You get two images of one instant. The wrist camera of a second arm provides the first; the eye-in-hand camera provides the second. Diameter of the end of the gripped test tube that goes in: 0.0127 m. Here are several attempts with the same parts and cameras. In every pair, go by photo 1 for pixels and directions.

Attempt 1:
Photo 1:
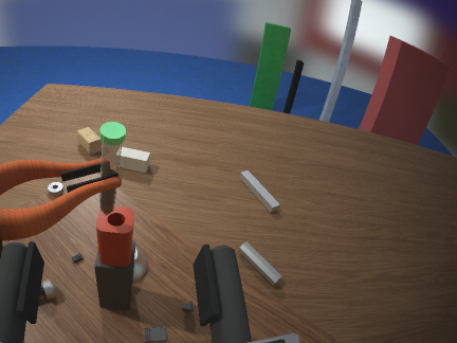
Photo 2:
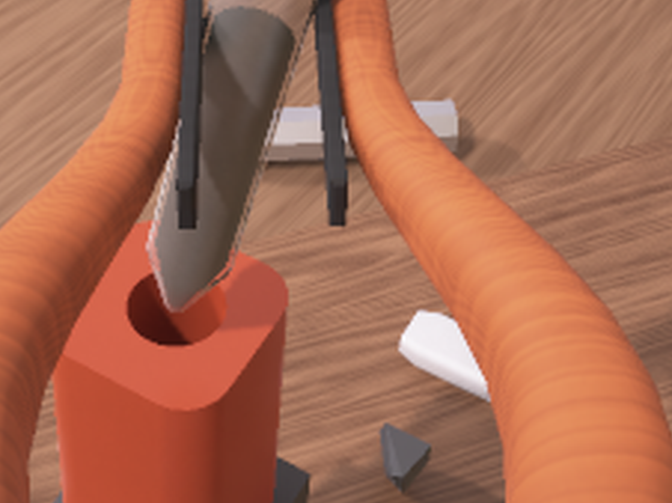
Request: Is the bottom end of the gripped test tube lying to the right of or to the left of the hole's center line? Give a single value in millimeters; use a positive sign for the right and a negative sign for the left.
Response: -8
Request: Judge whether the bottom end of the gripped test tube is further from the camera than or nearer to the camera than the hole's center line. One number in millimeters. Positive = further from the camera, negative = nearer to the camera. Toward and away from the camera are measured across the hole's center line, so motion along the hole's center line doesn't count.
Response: -4
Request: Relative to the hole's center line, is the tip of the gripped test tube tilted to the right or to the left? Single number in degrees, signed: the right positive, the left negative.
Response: -4
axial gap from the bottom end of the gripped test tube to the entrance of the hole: 11 mm

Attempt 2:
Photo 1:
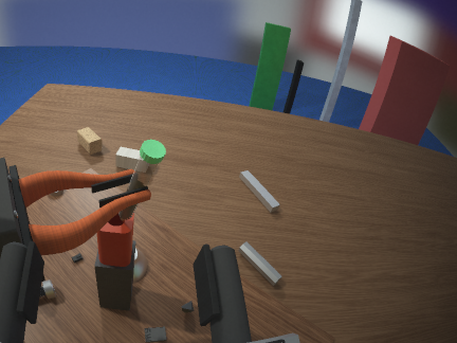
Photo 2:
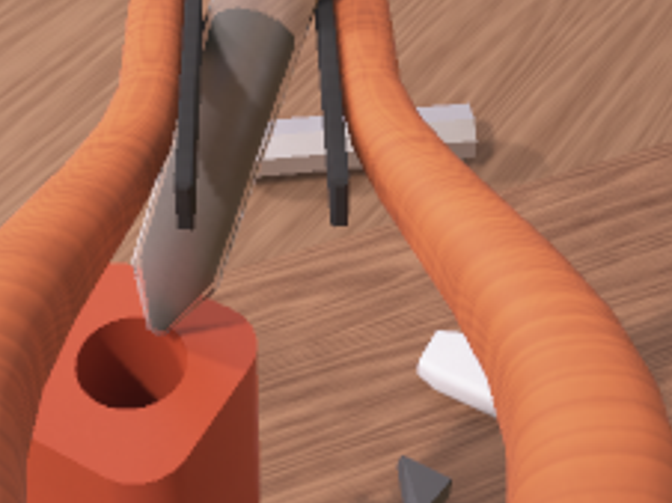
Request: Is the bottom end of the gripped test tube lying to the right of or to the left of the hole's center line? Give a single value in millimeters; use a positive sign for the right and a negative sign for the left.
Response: +6
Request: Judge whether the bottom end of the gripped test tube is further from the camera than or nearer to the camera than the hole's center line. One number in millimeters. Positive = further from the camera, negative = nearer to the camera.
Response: -2
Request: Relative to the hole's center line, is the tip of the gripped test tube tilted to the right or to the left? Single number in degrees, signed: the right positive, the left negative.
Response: -11
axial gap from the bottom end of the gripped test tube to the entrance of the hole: 2 mm
